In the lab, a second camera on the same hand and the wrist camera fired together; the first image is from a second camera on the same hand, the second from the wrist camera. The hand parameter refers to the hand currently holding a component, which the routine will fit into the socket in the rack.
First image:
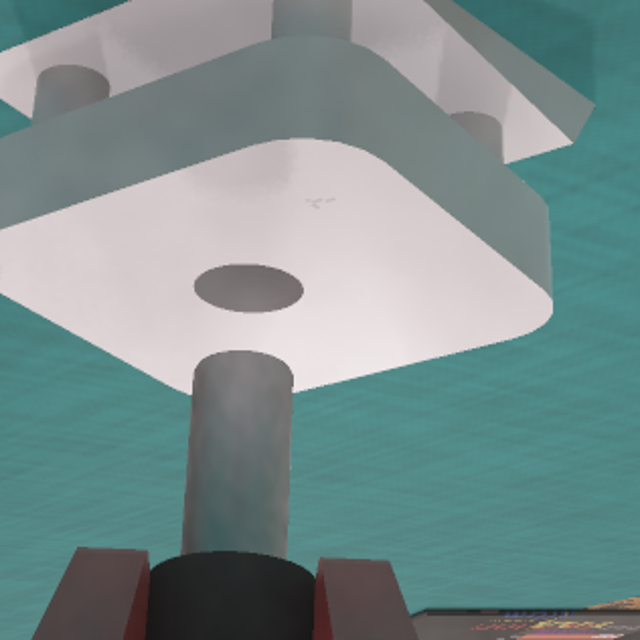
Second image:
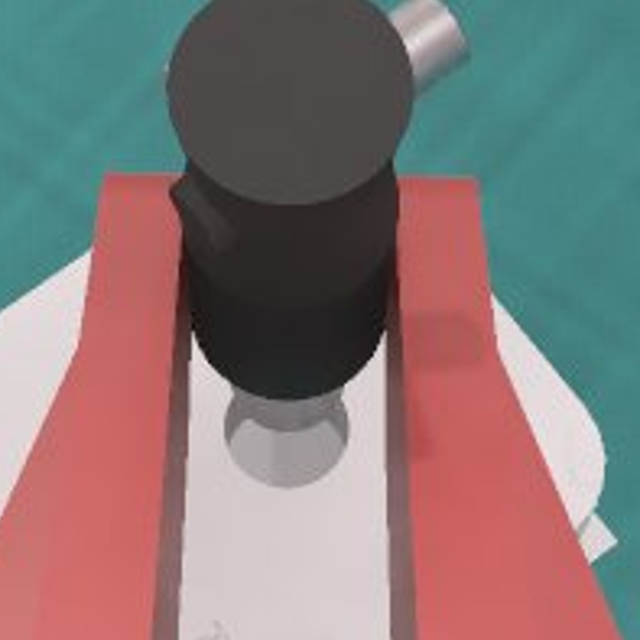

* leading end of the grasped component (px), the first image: [243, 371]
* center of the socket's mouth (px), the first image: [248, 289]
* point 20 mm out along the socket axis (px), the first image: [232, 590]
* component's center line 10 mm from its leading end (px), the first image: [235, 519]
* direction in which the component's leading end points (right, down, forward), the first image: [0.02, -0.83, 0.56]
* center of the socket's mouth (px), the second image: [286, 427]
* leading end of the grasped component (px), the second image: [287, 377]
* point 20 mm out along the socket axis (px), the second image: [287, 312]
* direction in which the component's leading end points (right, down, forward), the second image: [0.02, 0.31, 0.95]
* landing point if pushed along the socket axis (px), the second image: [287, 406]
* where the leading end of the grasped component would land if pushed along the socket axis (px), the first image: [247, 297]
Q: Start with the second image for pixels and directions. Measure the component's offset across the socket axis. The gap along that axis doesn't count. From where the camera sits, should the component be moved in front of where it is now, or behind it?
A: in front
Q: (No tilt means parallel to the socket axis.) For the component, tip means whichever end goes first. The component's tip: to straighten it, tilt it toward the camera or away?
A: Toward, by 3°.
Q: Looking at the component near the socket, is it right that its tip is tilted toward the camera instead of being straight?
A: No
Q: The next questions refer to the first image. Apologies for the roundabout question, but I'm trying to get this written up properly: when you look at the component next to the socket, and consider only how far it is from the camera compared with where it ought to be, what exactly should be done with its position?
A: Move it closer to the camera
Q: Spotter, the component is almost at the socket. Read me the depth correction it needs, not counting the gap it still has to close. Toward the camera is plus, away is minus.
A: +1.3 mm
